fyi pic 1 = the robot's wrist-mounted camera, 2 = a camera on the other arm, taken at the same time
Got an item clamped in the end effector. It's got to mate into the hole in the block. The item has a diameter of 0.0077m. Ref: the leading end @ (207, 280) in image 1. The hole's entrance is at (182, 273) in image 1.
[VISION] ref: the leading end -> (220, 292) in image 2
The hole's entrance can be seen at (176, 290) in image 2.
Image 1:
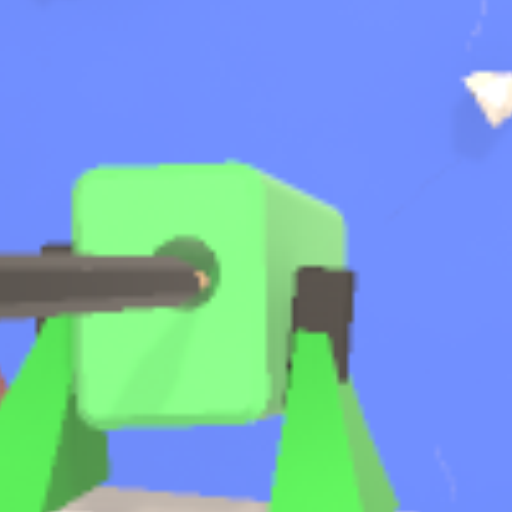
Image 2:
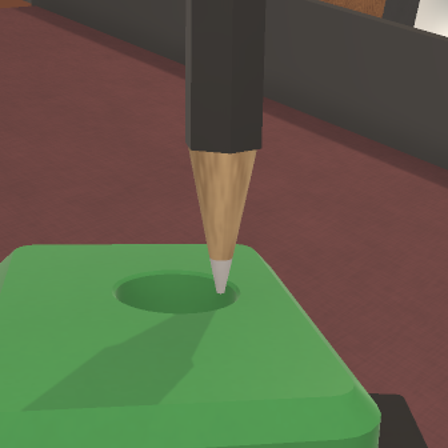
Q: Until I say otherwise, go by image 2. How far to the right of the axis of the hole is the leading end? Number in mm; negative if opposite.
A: 4.4
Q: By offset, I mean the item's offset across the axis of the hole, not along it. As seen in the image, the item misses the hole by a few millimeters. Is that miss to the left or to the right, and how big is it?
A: To the right, 4.4 mm
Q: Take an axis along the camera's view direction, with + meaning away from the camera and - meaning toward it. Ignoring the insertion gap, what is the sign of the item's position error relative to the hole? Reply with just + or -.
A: -
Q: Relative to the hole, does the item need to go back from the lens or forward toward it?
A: Back from the lens, 0.6 mm.
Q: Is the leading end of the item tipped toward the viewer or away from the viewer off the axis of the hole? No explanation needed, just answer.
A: away
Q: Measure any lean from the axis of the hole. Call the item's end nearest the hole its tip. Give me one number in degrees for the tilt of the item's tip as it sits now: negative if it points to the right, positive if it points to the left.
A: -2°
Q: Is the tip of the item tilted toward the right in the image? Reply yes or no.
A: yes
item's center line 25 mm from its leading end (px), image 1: (154, 282)
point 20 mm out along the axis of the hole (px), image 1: (143, 268)
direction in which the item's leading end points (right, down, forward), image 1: [0.06, 0.01, 1.00]
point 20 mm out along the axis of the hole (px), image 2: (184, 90)
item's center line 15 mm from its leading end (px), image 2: (222, 144)
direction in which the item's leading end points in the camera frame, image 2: [-0.02, 0.97, 0.24]
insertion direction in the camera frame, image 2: [-0.05, 0.98, 0.19]
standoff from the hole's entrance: 0.2 mm
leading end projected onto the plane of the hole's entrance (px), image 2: (220, 293)
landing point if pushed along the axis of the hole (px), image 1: (208, 280)
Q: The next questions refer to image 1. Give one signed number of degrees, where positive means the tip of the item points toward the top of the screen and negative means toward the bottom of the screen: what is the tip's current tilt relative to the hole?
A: 3
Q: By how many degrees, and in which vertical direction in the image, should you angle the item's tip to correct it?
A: 3° down
